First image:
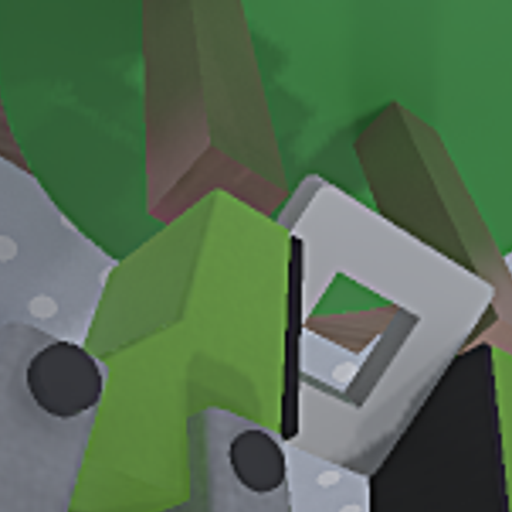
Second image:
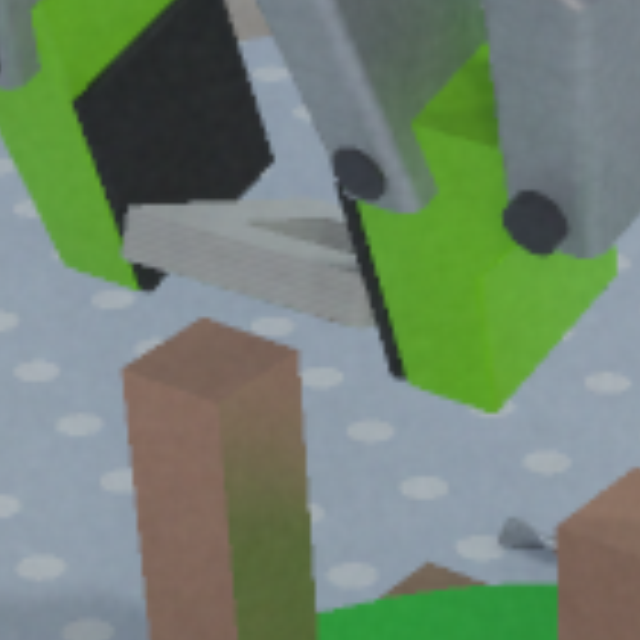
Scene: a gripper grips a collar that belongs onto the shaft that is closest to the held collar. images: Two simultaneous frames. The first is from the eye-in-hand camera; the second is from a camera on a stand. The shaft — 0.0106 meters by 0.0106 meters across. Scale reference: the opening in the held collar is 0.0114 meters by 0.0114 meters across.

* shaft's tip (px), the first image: (218, 204)
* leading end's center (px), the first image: (333, 326)
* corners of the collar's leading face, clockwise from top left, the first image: (308, 169), (477, 276), (354, 460), (171, 376)
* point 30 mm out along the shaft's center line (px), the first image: (253, 421)
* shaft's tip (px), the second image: (210, 359)
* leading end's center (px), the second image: (328, 285)
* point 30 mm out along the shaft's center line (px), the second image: (181, 25)
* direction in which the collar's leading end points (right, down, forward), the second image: [-0.15, 0.92, 0.36]
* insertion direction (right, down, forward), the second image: [0.07, 0.77, 0.63]
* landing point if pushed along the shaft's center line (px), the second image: (335, 403)
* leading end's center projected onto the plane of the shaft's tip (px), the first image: (314, 260)
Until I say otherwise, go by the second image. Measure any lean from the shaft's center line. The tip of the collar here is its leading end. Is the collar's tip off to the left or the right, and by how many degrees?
The left, 12.9°
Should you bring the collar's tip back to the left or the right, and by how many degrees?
The right, 12.9°
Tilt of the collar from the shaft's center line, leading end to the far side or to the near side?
near side
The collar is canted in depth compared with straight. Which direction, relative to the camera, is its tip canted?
Toward the camera
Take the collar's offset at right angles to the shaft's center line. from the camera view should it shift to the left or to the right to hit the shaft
to the left
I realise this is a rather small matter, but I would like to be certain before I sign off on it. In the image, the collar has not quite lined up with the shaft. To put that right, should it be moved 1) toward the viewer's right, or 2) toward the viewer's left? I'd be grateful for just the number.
2
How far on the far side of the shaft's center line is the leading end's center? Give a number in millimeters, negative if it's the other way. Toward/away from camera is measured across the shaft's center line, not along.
-9
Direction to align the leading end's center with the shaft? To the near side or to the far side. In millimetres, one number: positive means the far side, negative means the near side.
9
